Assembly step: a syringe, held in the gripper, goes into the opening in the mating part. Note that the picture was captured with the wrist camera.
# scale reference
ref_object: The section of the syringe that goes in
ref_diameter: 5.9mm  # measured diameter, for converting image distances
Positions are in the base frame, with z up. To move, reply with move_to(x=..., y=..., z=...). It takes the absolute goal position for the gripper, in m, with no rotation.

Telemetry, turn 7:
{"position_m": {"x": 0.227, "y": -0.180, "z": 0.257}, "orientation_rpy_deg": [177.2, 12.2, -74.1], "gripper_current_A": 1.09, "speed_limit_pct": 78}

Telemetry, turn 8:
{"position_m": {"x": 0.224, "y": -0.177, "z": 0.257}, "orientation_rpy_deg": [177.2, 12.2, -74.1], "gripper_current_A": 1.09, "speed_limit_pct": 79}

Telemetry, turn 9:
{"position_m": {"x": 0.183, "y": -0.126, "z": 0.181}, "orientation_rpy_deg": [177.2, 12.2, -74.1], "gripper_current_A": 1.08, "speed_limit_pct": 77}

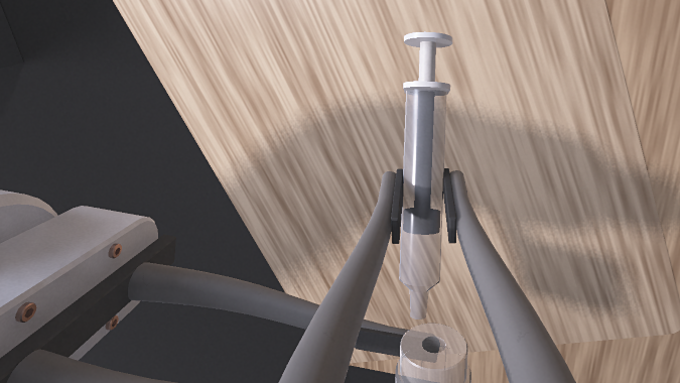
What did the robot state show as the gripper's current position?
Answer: {"x": 0.183, "y": -0.126, "z": 0.181}
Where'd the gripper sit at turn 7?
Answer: {"x": 0.227, "y": -0.180, "z": 0.257}
